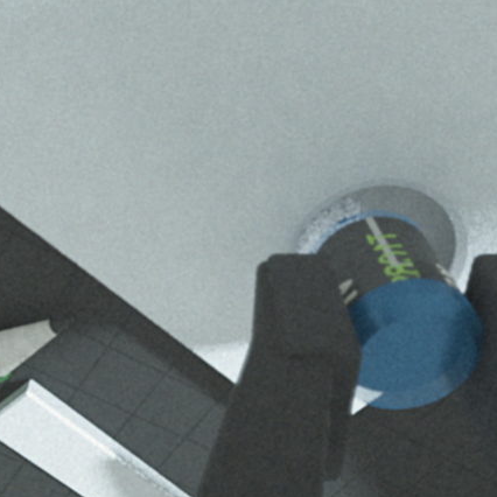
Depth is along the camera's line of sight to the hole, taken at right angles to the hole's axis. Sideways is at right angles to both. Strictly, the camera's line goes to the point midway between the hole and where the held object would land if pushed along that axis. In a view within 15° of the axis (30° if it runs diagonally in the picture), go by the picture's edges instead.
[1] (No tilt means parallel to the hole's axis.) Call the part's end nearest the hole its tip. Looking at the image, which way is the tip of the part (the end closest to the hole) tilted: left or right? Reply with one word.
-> left

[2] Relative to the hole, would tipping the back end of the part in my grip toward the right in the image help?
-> No

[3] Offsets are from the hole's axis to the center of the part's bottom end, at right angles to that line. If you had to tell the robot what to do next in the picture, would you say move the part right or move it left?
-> I'd say move it right.

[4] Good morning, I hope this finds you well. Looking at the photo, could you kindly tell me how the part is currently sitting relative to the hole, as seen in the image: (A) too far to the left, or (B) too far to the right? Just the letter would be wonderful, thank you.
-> A

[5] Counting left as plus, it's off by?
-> 1.7 mm

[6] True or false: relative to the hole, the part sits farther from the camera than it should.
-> False

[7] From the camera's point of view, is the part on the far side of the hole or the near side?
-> The near side

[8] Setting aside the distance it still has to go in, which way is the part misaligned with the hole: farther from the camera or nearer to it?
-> Nearer
